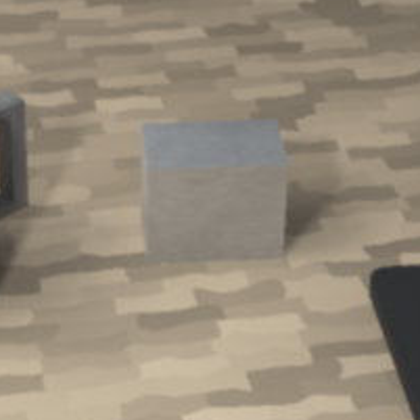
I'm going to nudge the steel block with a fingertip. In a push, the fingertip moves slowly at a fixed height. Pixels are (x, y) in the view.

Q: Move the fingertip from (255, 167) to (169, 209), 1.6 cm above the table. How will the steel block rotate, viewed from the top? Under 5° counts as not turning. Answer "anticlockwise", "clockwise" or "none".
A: anticlockwise
